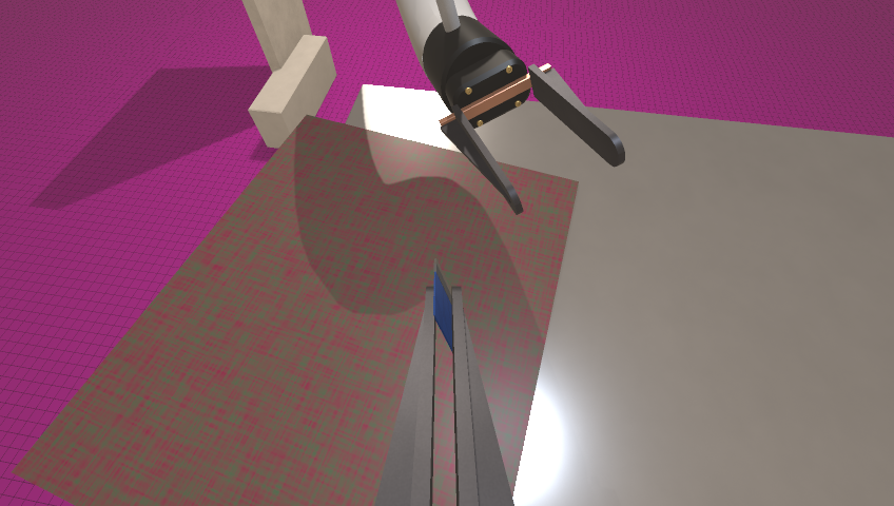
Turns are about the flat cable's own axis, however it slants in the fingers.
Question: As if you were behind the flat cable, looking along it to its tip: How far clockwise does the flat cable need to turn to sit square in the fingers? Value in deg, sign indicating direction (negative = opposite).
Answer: 19.7
